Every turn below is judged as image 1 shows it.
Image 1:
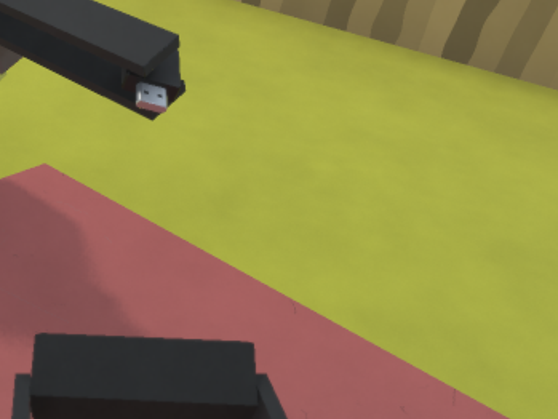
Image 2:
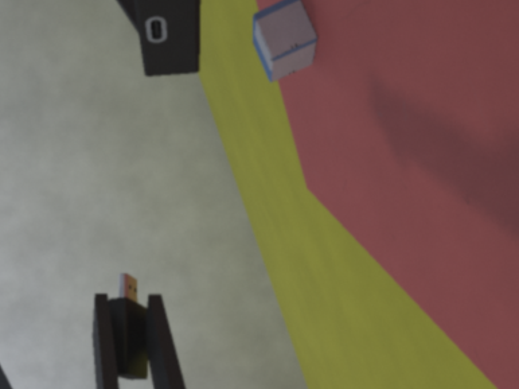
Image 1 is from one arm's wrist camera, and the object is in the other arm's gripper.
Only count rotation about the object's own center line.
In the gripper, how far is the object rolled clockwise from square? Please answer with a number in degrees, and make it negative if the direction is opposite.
29.2
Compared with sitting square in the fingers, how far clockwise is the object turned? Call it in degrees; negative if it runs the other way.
29.2
